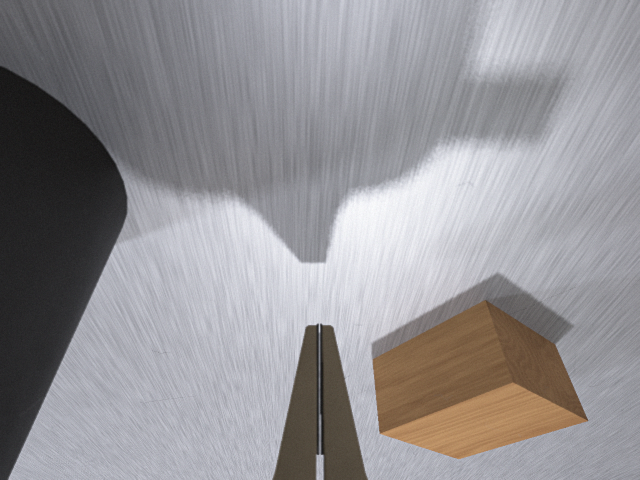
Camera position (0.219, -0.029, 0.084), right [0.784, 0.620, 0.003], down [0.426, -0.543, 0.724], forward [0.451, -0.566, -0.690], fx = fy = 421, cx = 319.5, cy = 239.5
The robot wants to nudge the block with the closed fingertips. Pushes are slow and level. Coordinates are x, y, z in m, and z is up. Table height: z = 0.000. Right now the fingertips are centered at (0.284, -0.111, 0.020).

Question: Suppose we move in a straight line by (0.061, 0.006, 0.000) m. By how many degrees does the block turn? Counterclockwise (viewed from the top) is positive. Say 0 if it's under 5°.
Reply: -13

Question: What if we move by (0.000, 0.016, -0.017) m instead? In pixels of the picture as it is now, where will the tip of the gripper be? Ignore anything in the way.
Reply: (354, 256)

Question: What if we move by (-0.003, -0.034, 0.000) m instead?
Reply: (247, 372)

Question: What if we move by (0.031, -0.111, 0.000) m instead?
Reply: (224, 452)
